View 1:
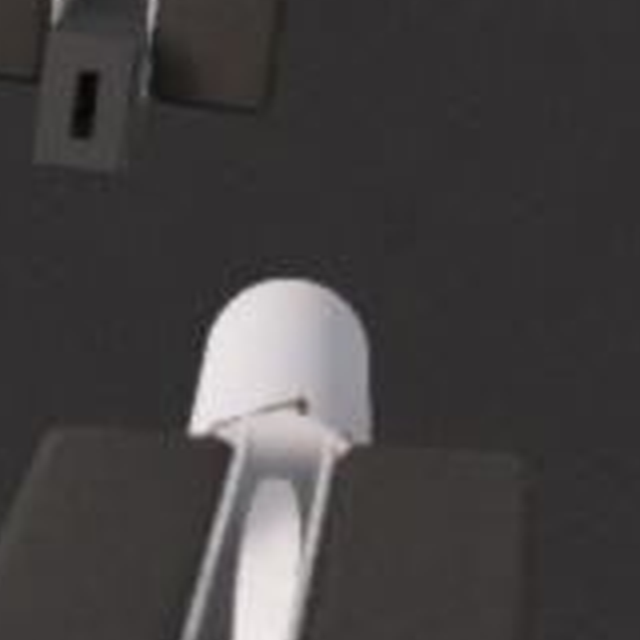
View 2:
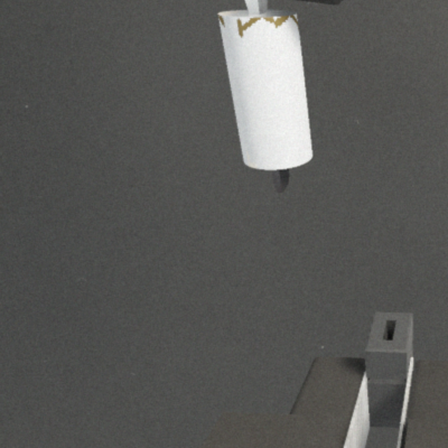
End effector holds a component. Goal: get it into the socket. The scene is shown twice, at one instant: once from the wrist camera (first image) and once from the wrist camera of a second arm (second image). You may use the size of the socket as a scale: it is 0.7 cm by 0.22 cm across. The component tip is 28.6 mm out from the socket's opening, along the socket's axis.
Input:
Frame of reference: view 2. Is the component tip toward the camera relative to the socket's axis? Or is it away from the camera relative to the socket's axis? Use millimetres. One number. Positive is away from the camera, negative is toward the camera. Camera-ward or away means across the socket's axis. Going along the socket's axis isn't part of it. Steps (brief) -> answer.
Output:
View 2: tip at [283, 188], socket at [389, 329]
View 1: tip at [290, 330], socket at [84, 105]
Let g be the gap along the axis, d the offset away from view 2's camera, and s the offset to the right in view 2
s ≈ -19.4 mm
In view 2 it looks 30.2 mm out along the axis: 0.79 g + 0.61 d + 0.07 s = 30.2
In view 1 it looks 24.3 mm across the axis (right is positive): 0.59 d - 0.8 s = 24.3
Solving: g = 28.5 mm, d = 14.9 mm
Answer: 14.9

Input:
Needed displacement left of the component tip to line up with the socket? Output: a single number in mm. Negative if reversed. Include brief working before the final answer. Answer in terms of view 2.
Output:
Tip at [283, 188], socket at [389, 329]
Gap along the axis ≈ 28.6 mm
Pushed straight in, it lands at [298, 301]
Its miss has a component of 87.6 px left
Scale that way ≈ 4.53 px/mm
Offset = 87.6 / 4.53 = 19.3 mm
Answer: -19.3

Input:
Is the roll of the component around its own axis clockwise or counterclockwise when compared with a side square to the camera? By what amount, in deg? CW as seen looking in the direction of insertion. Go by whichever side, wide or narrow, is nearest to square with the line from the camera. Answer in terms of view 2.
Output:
Clockwise, 18 degrees

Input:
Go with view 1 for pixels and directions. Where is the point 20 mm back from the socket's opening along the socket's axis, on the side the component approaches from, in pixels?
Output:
[52, 161]

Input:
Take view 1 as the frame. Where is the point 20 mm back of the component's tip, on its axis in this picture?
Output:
[281, 427]

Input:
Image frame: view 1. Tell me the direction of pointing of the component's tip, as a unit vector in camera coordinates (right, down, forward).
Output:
[-0.06, -0.23, 0.97]

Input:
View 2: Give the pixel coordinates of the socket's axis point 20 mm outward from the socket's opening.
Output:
[386, 250]

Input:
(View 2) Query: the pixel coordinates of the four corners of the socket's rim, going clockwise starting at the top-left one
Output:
[386, 320], [396, 320], [392, 340], [382, 340]

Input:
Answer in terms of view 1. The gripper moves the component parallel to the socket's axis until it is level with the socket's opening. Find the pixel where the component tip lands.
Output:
[300, 226]

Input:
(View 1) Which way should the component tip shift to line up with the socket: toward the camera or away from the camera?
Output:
Toward

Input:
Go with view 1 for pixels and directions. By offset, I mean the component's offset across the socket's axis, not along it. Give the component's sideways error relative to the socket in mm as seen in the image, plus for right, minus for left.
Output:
+23.6 mm

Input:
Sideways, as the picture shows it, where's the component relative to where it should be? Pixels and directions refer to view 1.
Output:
Too far right
